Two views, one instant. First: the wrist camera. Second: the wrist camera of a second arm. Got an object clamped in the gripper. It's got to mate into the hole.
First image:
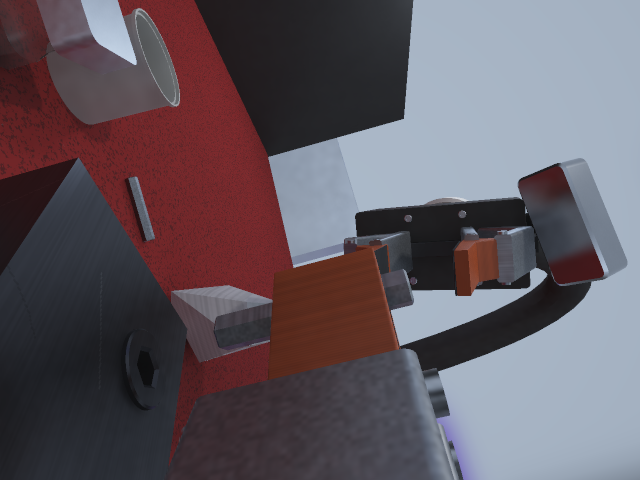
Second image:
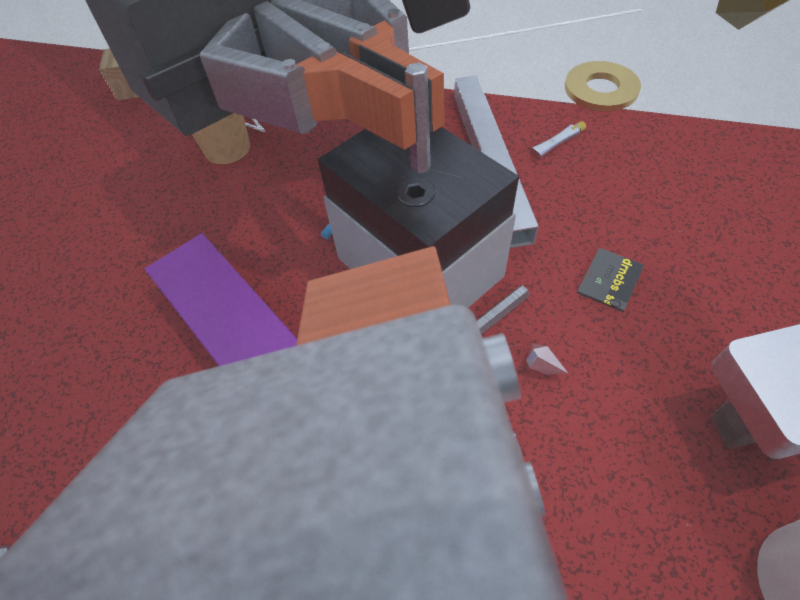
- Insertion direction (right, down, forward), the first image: [-0.96, 0.27, 0.02]
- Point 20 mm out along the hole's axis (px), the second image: (413, 152)
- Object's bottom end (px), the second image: (421, 167)

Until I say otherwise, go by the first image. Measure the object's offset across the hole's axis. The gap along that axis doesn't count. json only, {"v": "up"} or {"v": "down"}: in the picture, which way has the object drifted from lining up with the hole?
{"v": "up"}
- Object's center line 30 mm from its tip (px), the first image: (361, 298)
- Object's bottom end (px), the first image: (220, 333)

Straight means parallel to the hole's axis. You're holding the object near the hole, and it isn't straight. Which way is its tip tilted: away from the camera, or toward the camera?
away

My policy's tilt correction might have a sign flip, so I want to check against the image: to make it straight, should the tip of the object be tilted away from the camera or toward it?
The tip should be tilted toward the camera.
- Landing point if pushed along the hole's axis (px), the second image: (421, 195)
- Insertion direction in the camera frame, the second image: [0.05, 0.54, 0.84]
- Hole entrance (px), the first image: (148, 367)
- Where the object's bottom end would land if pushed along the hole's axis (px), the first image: (152, 352)
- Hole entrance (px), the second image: (415, 190)
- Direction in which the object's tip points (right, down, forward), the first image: [-0.96, 0.26, 0.11]

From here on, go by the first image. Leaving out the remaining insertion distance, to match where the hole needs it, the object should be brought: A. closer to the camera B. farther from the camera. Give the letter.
A

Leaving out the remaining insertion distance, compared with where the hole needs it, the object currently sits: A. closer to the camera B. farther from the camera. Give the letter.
B
